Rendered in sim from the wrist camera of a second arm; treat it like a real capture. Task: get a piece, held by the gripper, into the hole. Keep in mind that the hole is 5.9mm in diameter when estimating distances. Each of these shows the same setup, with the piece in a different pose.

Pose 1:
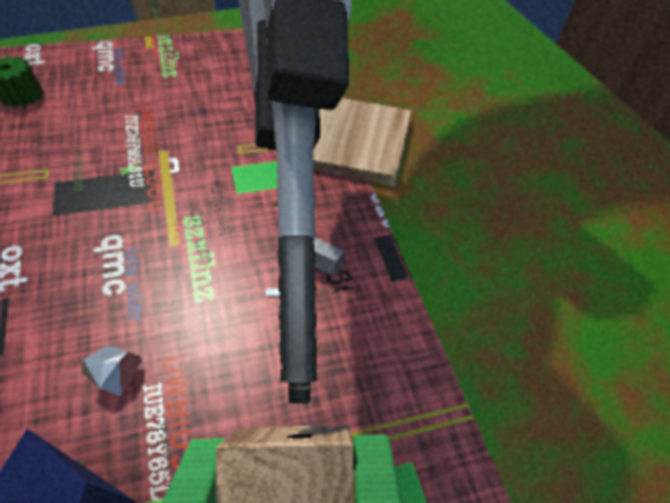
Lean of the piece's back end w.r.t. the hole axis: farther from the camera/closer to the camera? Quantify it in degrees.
0°
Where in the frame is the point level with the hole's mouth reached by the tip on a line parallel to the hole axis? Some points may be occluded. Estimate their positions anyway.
(300, 436)

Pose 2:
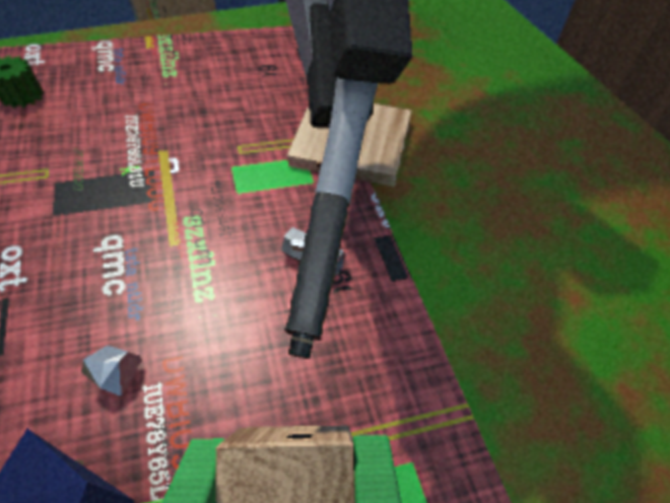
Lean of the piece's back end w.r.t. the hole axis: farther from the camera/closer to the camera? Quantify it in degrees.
5° farther
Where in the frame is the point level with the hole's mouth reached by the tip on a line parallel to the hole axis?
(300, 437)

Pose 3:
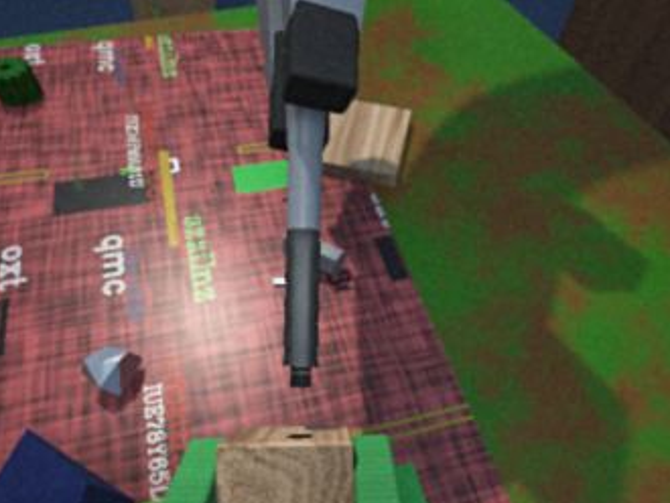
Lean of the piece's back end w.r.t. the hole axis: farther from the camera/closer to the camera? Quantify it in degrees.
2° farther
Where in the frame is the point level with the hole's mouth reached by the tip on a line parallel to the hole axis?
(301, 432)
